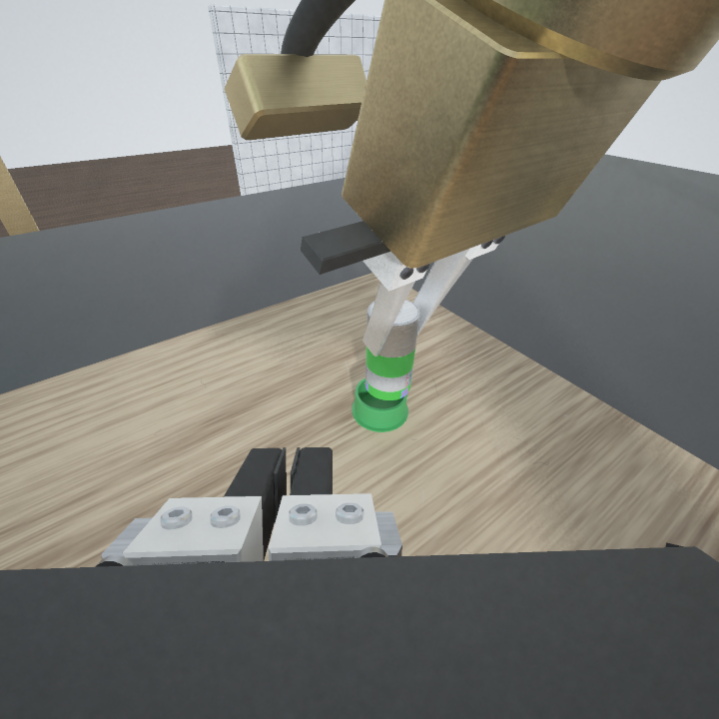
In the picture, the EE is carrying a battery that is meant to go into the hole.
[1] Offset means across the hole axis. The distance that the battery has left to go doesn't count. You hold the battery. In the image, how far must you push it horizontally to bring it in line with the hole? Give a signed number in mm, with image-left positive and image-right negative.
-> +3.5 mm
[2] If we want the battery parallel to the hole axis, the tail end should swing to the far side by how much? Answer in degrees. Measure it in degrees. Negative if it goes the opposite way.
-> 0.0
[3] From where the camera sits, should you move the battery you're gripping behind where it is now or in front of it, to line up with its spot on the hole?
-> Behind
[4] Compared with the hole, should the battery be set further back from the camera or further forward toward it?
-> Further back
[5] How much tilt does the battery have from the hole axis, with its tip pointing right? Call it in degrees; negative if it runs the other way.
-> 0.0
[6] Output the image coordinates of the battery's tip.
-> (387, 384)
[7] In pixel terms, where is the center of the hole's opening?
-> (381, 391)
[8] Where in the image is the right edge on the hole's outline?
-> (404, 393)
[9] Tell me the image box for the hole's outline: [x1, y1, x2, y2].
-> [357, 376, 404, 408]
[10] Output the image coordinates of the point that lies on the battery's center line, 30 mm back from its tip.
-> (391, 342)
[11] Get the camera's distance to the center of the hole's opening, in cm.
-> 23.0 cm
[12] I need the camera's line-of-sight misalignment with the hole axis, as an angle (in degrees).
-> 46.2°
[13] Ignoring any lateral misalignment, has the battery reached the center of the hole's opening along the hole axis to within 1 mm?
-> no
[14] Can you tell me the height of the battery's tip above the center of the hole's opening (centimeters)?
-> 0.95 cm
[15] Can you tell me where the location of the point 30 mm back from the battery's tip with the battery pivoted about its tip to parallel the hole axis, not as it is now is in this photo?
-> (391, 342)
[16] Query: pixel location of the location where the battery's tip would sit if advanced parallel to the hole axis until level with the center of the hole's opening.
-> (386, 396)
